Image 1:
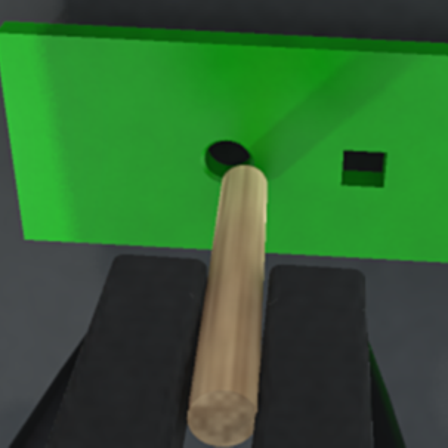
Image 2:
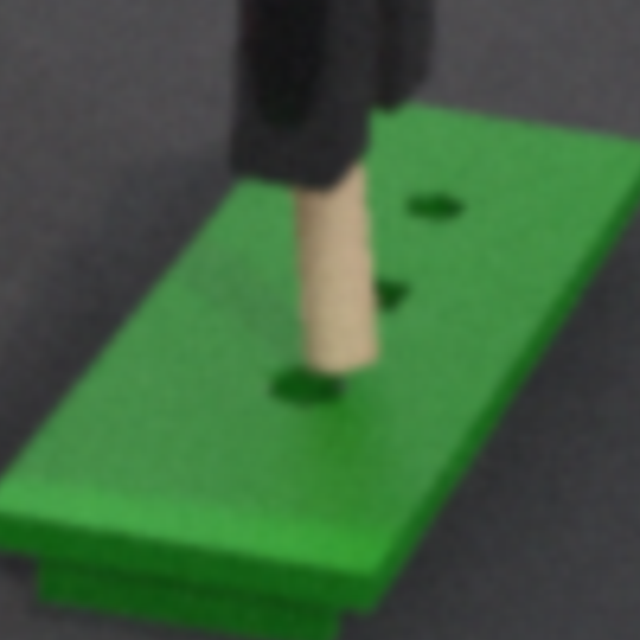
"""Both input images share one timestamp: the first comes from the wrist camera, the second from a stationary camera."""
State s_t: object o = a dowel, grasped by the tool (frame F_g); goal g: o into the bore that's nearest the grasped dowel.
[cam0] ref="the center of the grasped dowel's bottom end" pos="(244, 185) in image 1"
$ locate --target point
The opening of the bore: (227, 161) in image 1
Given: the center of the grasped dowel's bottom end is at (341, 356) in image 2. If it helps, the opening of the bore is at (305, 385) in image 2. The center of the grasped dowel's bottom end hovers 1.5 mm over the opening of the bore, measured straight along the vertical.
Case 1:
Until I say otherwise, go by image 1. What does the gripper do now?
Swing the dowel's rear end 8.3 degrees farther from the camera, pivoting on its tip. Move the dowel 2 mm left and 2 mm closer to the camera. Then slide it straight in.
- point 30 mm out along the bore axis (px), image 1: (176, 408)
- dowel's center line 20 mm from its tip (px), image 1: (232, 309)
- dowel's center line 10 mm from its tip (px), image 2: (330, 220)
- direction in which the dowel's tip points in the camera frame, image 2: [0.03, 0.96, 0.26]
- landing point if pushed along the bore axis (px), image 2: (340, 376)
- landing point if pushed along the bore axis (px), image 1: (245, 176)

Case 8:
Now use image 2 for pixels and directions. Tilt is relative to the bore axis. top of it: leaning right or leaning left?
left

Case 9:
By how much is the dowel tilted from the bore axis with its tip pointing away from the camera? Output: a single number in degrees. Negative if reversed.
-5.4
